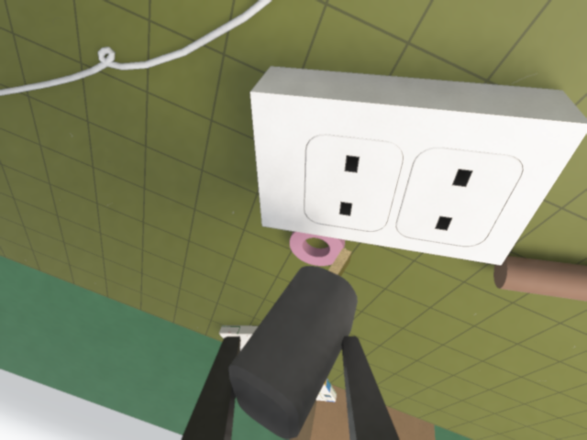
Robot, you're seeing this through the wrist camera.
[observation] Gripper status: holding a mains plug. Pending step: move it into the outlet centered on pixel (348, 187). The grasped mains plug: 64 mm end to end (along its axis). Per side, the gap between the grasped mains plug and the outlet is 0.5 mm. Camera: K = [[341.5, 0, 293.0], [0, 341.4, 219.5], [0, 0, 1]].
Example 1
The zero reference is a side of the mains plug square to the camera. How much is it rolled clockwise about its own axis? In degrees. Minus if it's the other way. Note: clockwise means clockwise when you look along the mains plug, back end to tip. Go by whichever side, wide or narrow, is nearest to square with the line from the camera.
-13
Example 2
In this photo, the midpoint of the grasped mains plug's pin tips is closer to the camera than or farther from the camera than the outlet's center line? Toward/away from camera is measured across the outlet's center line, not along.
Farther
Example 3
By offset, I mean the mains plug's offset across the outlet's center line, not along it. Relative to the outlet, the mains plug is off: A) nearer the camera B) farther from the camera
B
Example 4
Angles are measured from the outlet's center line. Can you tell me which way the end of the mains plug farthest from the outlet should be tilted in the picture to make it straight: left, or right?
Right
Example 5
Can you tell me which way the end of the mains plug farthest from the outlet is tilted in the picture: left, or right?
Left
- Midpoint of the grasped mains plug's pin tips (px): (344, 270)
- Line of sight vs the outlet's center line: 37°
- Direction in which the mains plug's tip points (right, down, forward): [0.51, -0.60, 0.62]
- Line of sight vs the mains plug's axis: 53°
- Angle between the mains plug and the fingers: 31°
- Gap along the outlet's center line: 12.8 mm
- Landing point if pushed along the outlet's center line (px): (347, 249)
